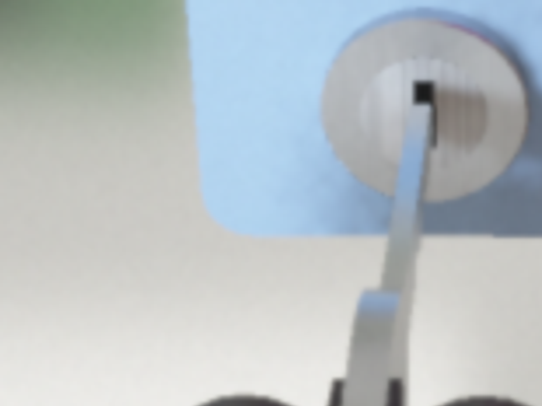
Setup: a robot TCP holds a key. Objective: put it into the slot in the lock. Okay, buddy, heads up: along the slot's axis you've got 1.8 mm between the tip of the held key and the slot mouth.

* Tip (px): (422, 123)
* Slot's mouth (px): (424, 114)
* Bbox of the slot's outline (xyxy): [411, 79, 436, 149]
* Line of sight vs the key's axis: 33°
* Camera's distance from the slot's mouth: 15.2 cm
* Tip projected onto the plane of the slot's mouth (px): (424, 114)
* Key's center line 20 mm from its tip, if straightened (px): (405, 239)
